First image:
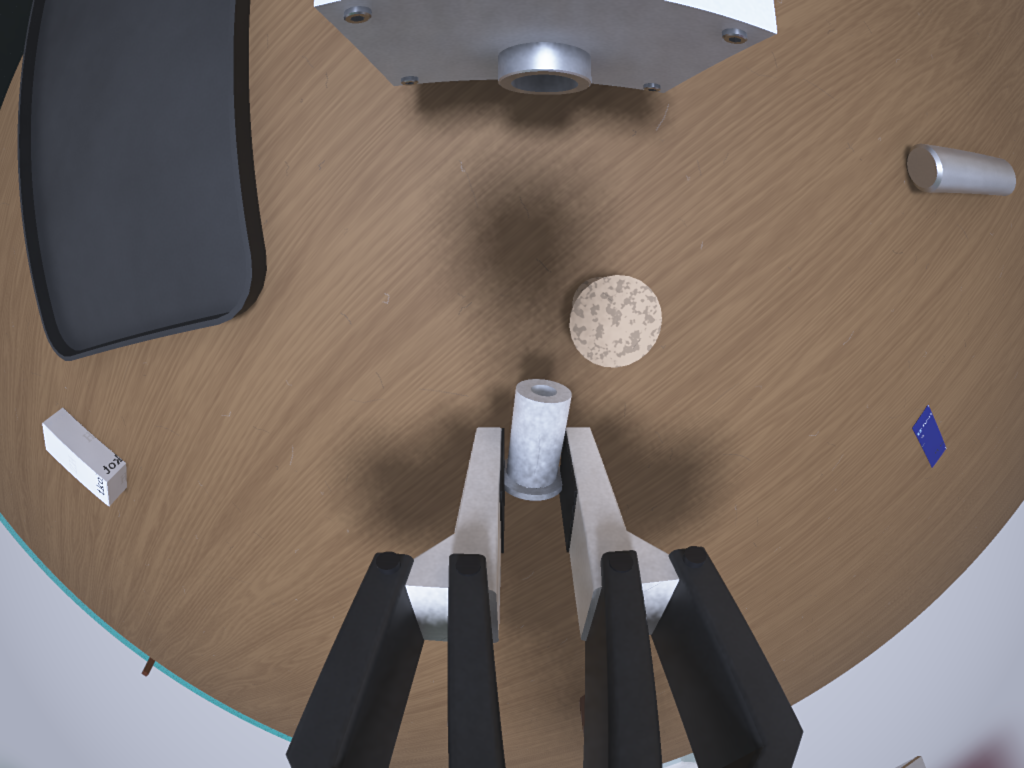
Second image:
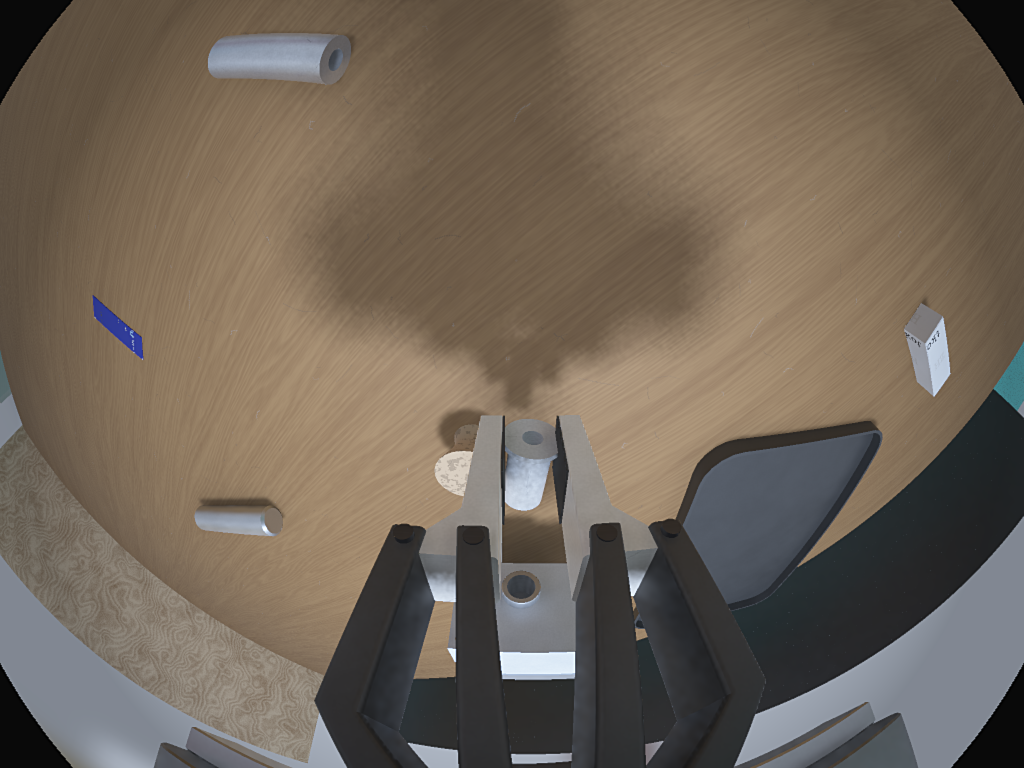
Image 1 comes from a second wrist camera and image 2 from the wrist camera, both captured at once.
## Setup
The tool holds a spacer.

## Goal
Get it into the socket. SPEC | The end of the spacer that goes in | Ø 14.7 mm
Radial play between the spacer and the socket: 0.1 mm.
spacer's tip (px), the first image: (543,390)
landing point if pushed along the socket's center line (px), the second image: (519,585)
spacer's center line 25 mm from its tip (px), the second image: (531,446)
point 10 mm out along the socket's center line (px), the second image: (521,578)
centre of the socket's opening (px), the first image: (544,84)
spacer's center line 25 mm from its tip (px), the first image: (532,468)
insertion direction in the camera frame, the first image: [0.00, -0.90, -0.43]
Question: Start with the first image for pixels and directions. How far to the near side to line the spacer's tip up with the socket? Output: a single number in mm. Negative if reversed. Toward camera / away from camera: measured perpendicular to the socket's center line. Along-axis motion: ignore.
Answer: 0.9
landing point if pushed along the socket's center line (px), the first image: (548,85)
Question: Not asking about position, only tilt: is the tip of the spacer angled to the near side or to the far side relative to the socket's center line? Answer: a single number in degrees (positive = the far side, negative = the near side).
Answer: 1
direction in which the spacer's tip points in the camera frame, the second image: [-0.10, 0.84, 0.54]
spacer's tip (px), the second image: (522,495)
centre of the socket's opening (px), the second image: (521,586)
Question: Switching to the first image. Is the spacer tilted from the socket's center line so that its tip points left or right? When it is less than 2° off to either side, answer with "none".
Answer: right
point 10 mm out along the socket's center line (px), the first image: (544,124)
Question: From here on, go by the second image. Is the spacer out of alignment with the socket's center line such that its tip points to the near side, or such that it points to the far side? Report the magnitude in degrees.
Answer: far side, 1°
